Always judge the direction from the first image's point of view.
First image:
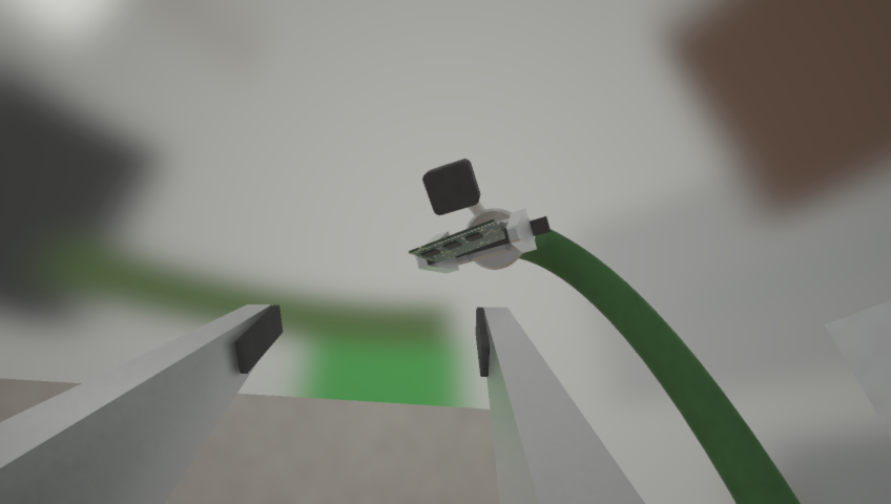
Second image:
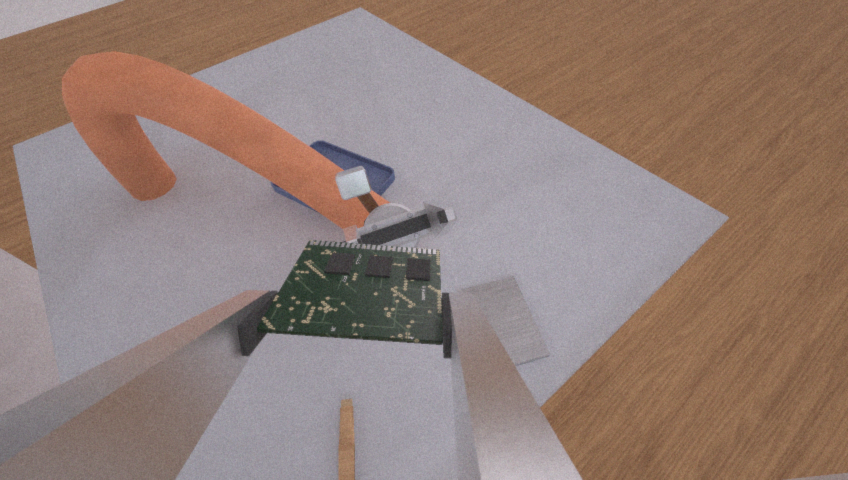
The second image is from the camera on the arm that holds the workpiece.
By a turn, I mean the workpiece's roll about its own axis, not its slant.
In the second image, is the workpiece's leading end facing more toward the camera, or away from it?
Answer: Away
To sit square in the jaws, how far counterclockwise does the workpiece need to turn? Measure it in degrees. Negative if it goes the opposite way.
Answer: -4
